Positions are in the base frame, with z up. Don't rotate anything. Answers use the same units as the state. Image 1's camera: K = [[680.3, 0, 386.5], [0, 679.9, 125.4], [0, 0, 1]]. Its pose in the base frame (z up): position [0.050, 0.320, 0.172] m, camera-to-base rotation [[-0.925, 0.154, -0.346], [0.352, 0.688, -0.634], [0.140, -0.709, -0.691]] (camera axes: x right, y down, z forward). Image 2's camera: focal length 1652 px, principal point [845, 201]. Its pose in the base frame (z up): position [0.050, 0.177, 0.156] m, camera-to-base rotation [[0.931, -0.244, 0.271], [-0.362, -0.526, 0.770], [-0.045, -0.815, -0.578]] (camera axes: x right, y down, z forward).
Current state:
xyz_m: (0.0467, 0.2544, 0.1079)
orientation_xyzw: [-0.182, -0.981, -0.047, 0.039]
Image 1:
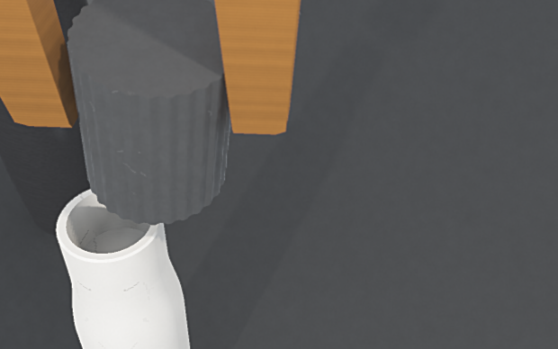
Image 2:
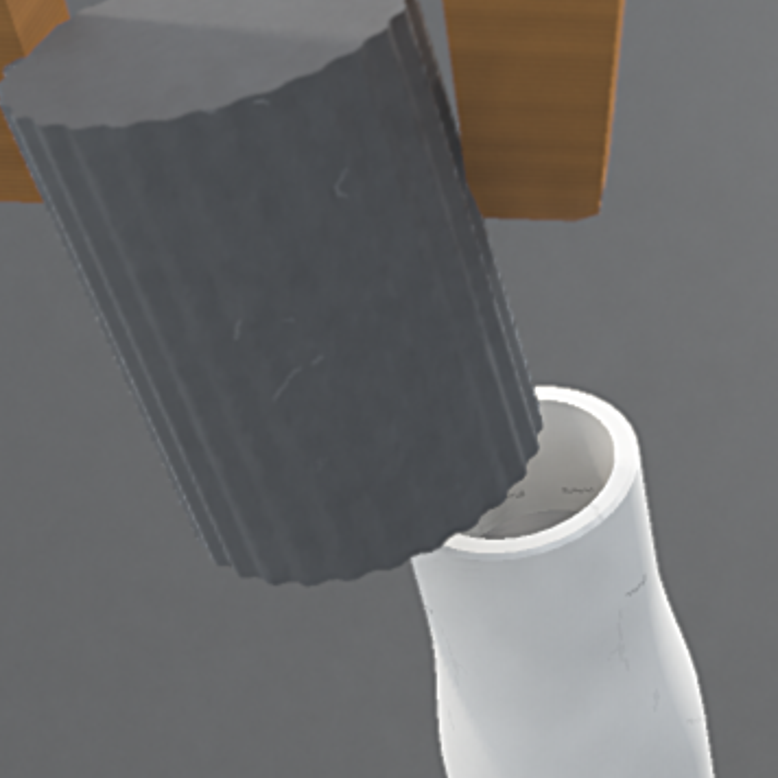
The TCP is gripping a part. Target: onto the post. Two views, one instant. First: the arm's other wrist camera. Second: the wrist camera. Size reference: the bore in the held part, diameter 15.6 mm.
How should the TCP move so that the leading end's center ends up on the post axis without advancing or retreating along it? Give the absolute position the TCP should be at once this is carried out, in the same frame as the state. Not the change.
(0.0545, 0.2573, 0.1079)
